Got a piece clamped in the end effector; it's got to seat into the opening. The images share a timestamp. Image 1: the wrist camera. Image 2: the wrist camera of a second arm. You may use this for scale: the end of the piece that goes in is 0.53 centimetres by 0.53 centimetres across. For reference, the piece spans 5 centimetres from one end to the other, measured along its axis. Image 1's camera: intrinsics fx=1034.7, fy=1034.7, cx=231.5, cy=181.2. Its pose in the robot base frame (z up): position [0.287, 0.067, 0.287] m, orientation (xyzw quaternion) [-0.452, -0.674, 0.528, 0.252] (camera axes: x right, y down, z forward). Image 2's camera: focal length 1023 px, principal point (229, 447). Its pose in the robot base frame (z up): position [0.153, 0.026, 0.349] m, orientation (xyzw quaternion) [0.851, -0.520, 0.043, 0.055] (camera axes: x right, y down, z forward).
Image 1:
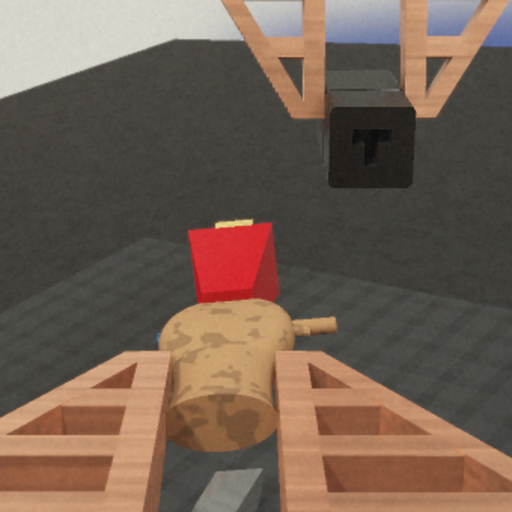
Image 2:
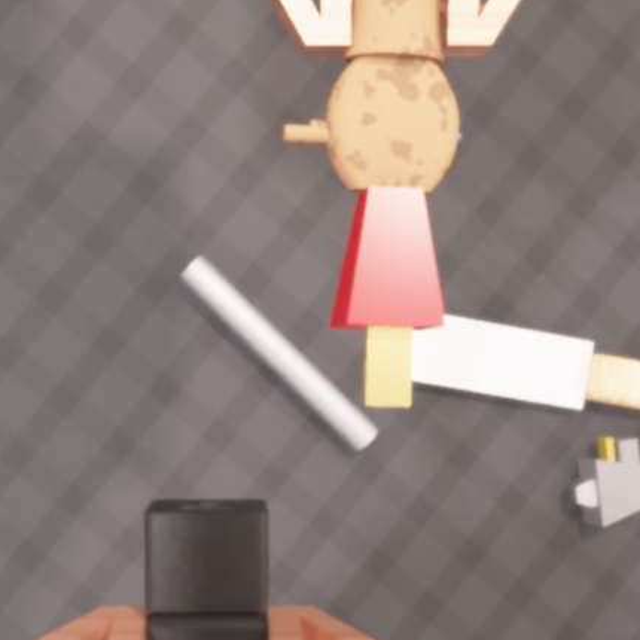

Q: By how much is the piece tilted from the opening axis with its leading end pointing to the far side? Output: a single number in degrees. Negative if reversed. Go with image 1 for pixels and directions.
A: 0
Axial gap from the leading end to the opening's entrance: 10.7 mm
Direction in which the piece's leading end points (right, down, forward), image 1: [0.04, -0.31, 0.95]
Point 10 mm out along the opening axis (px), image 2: (207, 413)
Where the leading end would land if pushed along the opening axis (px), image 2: (381, 495)
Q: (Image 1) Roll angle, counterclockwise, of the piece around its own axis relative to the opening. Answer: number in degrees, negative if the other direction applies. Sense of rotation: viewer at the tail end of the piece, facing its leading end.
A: 6
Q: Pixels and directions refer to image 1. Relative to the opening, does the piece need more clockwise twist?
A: Yes.
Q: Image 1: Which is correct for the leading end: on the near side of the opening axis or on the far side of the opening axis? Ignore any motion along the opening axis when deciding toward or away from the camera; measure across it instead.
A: Far side
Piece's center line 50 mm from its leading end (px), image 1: (219, 421)
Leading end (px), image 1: (236, 237)
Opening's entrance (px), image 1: (371, 148)
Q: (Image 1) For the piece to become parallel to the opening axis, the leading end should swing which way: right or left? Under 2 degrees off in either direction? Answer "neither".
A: neither
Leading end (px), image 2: (382, 405)
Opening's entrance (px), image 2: (207, 505)
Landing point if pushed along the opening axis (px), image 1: (236, 212)
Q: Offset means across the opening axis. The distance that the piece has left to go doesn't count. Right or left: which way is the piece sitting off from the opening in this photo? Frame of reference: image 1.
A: left
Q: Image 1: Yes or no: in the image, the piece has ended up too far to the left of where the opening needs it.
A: Yes
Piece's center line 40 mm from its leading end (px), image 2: (394, 59)
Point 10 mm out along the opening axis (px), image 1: (380, 168)
